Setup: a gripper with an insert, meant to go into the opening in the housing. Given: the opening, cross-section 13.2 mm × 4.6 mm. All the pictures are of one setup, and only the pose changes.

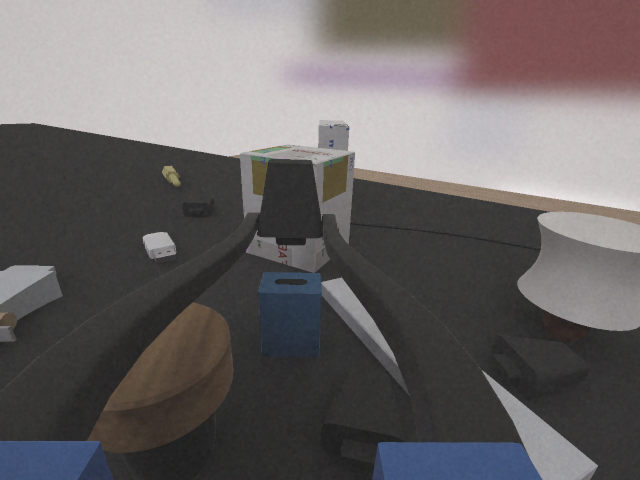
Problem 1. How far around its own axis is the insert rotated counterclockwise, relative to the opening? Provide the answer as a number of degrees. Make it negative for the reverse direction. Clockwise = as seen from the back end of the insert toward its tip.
0

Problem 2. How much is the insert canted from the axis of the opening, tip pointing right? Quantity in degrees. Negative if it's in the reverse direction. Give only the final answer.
0

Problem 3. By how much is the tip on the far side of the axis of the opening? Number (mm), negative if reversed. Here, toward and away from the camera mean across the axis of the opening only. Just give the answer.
0.0

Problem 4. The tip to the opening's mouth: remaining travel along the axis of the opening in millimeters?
16.8 mm

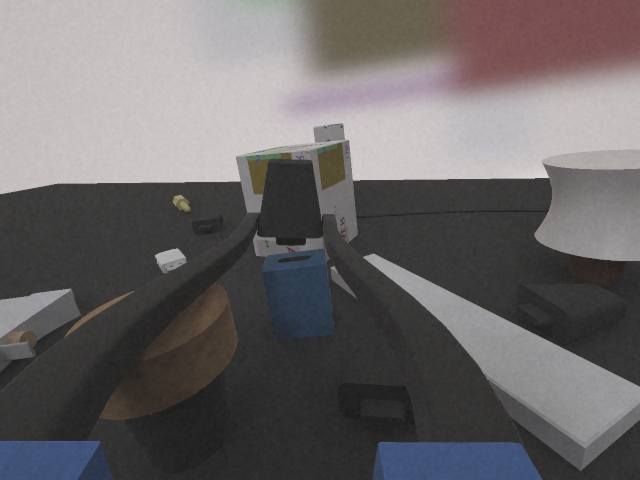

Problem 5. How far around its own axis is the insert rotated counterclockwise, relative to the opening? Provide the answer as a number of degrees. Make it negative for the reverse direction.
0

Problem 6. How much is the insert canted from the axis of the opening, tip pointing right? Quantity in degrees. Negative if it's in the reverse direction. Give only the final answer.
-8

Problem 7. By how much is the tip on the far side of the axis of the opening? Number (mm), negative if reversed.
-1.8

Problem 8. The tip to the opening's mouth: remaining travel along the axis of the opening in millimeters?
7.1 mm

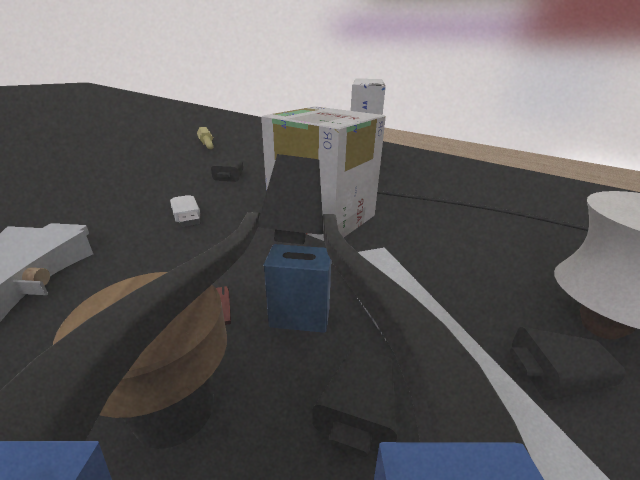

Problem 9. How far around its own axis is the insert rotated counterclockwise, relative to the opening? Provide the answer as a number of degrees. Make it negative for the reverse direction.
+7

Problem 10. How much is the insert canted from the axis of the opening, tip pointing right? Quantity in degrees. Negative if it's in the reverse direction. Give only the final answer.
-8

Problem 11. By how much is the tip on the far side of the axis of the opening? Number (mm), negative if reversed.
-0.7

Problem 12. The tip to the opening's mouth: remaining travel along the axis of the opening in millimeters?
6.7 mm

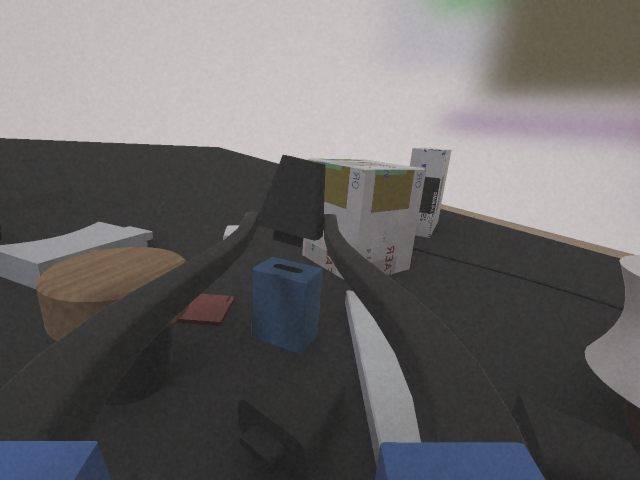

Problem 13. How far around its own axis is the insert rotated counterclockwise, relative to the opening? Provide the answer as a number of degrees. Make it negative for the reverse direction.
+10

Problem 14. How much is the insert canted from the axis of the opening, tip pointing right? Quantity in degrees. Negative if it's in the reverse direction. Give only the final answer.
-9

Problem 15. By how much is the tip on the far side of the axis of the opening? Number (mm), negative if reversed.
-4.3

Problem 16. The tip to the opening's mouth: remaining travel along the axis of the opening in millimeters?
12.4 mm
